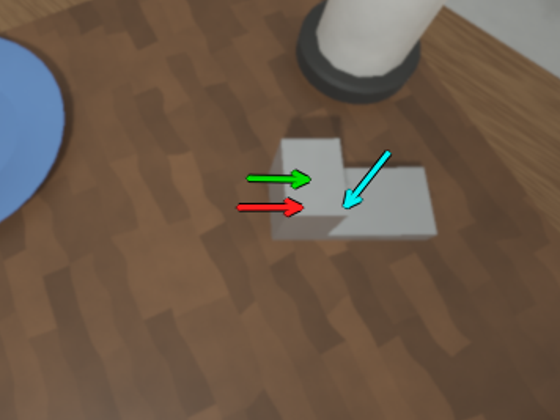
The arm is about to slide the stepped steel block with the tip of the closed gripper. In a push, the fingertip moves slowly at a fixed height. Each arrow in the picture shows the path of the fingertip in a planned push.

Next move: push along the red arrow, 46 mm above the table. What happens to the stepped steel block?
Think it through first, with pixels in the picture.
The push goes from (239, 207) to (299, 207).
In the picture, it goes mostly right.
The center of mass is at (327, 196). Projected to the push's height, it's at (336, 185).
The push's line passes below the center of mass.
Pushing right, below the center of mass, turns it counterclockwise.
Answer: It slides, and turns counterclockwise by about 15° (seen from above).
